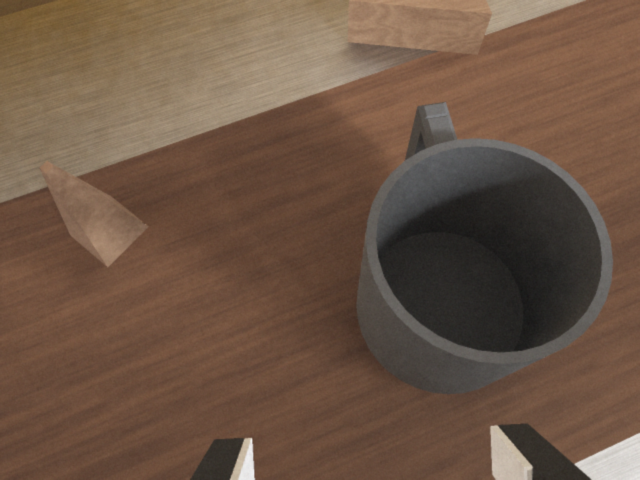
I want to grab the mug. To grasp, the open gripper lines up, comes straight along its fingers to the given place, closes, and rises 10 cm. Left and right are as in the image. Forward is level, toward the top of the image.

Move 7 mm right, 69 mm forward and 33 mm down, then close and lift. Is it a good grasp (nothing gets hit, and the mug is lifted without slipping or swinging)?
Yes.

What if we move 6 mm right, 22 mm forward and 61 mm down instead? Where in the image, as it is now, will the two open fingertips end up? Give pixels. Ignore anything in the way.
(293, 400) and (455, 391)

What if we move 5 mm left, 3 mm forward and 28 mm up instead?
(212, 446) and (500, 431)

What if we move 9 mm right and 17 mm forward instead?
(288, 394) and (515, 382)

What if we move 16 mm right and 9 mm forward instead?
(312, 426) and (544, 414)

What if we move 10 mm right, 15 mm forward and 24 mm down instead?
(296, 411) and (493, 401)

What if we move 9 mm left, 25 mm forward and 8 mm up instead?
(222, 360) and (454, 348)

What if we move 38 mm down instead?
(270, 461) and (458, 451)
